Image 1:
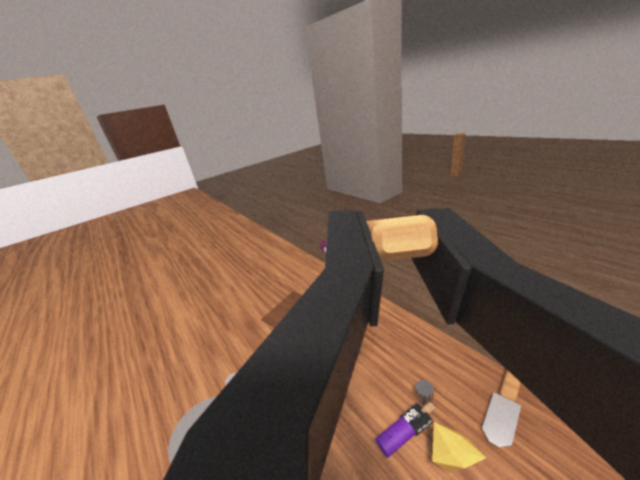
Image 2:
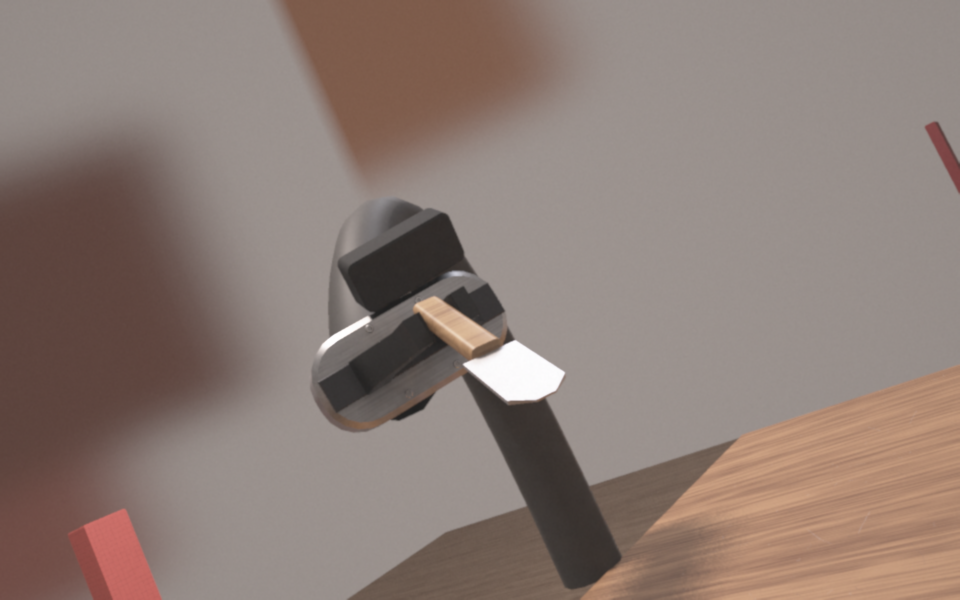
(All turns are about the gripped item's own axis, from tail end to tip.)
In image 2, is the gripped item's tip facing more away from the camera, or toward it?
toward
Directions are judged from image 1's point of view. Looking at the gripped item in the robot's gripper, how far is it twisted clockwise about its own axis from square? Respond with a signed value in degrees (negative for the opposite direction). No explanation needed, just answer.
-6
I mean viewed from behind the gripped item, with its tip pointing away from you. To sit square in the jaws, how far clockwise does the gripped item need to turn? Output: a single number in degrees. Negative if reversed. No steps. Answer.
+6
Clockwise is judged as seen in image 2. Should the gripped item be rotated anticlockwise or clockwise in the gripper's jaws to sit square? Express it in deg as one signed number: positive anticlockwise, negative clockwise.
+6
